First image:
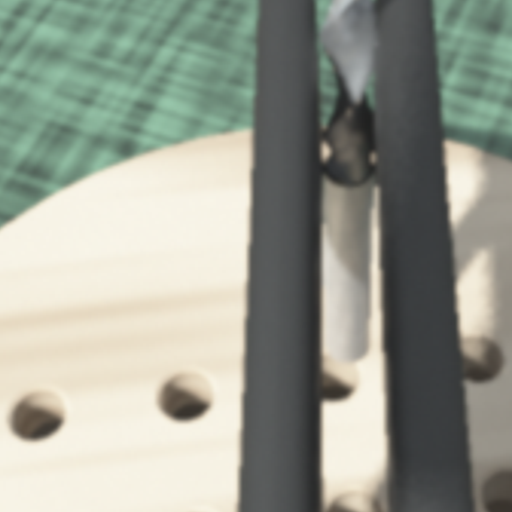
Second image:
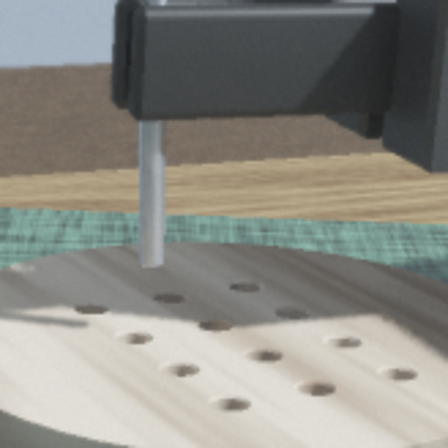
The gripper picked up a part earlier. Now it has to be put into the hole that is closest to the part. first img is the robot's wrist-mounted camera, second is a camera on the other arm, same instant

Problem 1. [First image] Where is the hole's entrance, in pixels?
[333, 375]
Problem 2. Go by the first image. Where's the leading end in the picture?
[348, 346]
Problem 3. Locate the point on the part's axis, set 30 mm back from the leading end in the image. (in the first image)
[348, 100]
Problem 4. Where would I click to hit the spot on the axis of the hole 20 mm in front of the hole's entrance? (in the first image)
[328, 250]
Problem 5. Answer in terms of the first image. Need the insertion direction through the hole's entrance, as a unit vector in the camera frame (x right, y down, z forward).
[0.03, 0.63, 0.77]
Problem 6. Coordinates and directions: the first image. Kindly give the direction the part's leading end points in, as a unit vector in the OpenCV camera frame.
[0.02, 0.65, 0.76]
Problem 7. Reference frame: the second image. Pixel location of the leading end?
[151, 264]
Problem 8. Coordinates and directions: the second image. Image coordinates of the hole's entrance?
[133, 337]
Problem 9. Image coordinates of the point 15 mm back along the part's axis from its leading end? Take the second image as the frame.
[152, 161]
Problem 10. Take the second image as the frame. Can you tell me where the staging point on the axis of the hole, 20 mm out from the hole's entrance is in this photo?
[138, 201]
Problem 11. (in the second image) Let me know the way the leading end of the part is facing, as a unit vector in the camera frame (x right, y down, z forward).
[-0.01, 0.94, 0.35]
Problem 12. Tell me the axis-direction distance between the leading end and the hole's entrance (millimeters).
10.1 mm
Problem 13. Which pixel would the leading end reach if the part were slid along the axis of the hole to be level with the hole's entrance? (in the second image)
[149, 332]
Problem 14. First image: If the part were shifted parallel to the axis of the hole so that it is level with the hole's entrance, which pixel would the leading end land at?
[349, 404]
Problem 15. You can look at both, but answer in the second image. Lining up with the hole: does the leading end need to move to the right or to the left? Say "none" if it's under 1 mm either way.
left
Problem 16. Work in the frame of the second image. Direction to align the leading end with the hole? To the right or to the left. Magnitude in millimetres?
left, 2.2 mm
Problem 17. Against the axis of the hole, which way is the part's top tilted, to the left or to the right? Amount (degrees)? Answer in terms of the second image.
left, 1°
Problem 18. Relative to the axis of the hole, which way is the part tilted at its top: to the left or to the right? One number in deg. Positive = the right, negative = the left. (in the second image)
-1
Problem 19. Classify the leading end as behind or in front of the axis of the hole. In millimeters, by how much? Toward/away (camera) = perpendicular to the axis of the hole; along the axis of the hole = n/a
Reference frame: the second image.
behind, 2.4 mm
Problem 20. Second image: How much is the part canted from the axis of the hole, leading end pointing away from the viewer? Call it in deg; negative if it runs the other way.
0
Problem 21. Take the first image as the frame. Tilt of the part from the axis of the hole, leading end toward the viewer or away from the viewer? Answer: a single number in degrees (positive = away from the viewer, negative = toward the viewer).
-1
